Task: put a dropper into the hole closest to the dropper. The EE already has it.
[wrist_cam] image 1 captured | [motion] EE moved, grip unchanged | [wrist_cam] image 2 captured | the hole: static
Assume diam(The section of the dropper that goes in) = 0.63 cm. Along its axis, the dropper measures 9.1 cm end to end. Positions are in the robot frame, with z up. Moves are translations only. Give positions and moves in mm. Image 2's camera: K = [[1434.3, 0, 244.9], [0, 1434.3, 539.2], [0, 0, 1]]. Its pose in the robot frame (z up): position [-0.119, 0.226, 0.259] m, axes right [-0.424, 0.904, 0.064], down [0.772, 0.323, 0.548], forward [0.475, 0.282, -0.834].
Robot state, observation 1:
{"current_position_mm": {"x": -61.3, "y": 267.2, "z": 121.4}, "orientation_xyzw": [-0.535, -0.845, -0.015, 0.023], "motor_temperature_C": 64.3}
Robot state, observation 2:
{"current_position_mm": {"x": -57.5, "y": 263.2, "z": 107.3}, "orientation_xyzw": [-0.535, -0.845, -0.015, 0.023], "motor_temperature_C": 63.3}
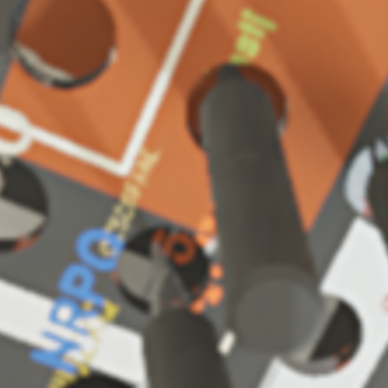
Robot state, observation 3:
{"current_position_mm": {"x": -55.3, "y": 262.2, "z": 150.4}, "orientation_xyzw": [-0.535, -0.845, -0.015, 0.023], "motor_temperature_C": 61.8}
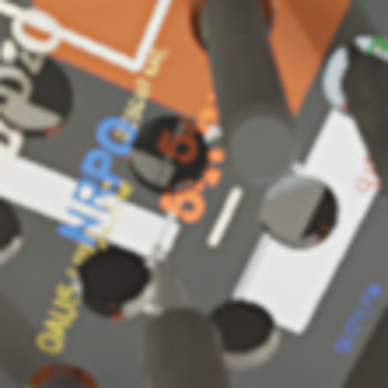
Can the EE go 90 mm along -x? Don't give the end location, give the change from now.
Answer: {"x": -90.0, "y": 0.0, "z": 0.0}
